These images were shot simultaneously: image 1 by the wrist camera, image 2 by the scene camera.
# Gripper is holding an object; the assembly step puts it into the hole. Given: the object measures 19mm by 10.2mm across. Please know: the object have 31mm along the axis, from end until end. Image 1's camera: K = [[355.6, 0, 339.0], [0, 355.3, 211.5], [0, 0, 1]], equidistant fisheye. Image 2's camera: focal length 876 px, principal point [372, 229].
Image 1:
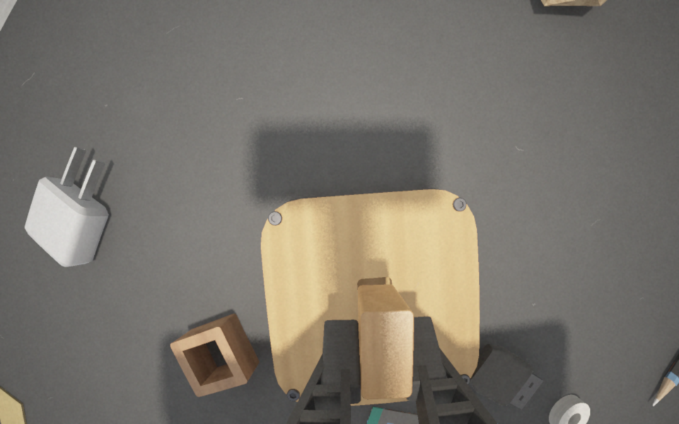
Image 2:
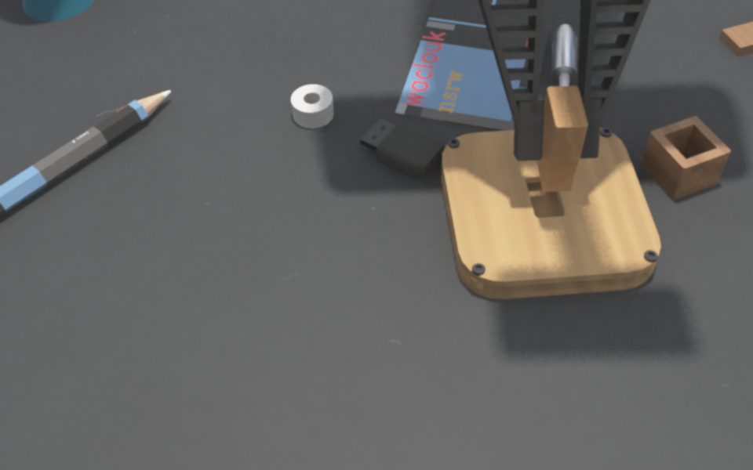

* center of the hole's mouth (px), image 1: [376, 308]
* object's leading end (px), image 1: [376, 317]
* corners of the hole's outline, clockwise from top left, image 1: [356, 279], [391, 276], [394, 335], [360, 338]
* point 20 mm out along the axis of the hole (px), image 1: [381, 326]
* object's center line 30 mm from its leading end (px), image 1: [387, 355]
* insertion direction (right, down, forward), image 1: [0.03, 0.02, 1.00]
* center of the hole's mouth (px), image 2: [545, 196]
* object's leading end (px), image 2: [553, 171]
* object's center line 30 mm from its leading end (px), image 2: [566, 107]
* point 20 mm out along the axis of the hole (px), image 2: [552, 157]
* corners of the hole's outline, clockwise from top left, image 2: [524, 177], [554, 175], [566, 215], [535, 218]
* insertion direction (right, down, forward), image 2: [0.02, 0.64, 0.77]
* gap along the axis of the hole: 13.8 mm
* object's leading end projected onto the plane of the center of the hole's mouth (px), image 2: [548, 197]
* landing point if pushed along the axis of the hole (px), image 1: [373, 305]
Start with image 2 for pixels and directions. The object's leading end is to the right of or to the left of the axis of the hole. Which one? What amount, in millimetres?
right, 1.1 mm
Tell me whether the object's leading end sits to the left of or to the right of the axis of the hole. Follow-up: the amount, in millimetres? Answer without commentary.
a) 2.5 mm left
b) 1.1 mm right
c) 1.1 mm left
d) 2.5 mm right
b
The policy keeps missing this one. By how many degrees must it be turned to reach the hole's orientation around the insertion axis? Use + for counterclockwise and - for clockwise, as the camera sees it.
2.8°
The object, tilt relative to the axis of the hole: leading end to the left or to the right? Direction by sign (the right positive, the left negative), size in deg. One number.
-0.6
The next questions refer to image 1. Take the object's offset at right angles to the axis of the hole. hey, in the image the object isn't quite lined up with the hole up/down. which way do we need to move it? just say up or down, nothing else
down
